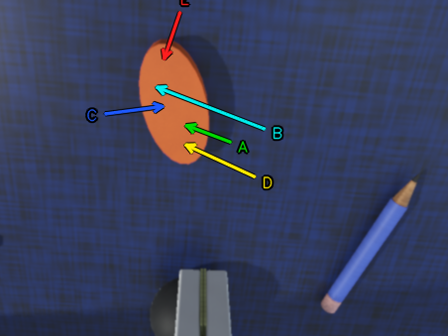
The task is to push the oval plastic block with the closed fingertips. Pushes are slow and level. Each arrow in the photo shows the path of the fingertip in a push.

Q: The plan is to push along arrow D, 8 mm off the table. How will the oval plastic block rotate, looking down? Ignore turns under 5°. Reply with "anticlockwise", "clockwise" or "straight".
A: clockwise
